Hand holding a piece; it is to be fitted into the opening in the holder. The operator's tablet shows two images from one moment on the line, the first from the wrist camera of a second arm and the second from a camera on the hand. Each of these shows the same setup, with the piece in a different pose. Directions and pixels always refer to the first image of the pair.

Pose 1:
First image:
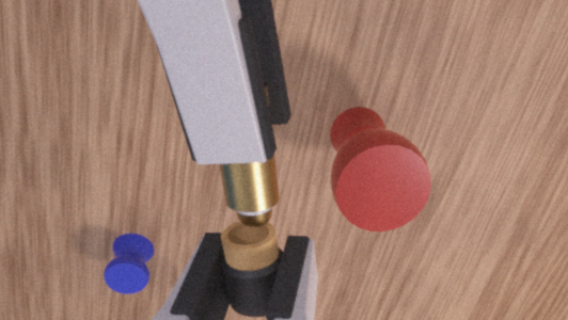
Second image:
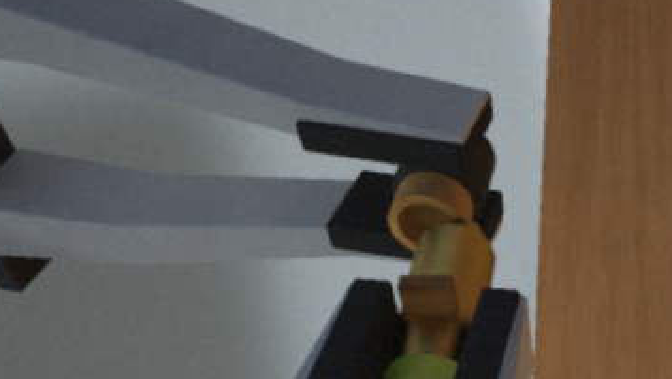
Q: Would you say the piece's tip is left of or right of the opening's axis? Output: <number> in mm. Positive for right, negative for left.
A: 2.4
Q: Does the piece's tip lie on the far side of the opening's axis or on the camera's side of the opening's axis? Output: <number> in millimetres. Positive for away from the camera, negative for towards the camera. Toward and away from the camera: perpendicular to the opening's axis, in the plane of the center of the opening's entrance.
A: 5.7
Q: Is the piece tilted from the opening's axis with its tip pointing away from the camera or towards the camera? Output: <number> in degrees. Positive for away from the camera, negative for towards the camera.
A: -4
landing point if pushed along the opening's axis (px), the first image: (255, 221)

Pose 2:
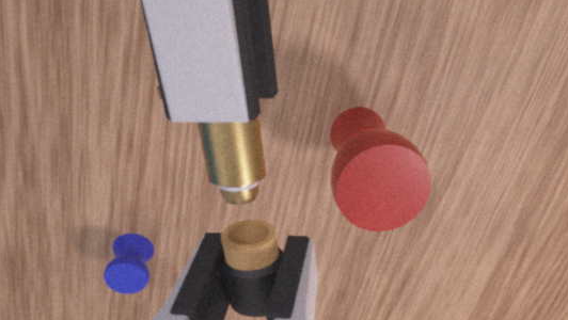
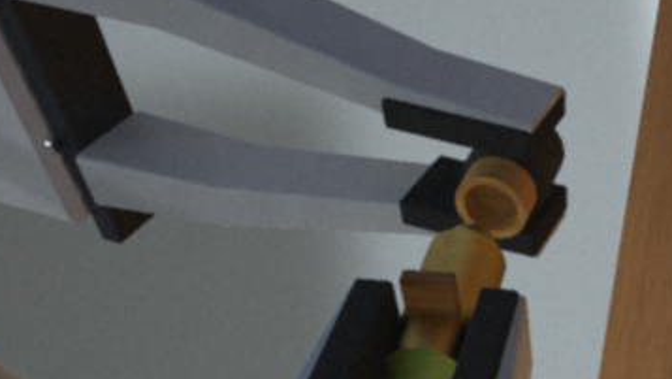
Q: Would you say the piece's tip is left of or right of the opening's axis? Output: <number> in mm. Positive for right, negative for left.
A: -0.3
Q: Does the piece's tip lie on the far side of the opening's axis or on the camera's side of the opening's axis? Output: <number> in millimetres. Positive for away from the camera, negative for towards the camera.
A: 0.5
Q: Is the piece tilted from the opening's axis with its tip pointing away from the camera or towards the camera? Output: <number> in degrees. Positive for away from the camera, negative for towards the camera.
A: -7
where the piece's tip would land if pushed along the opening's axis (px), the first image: (247, 232)
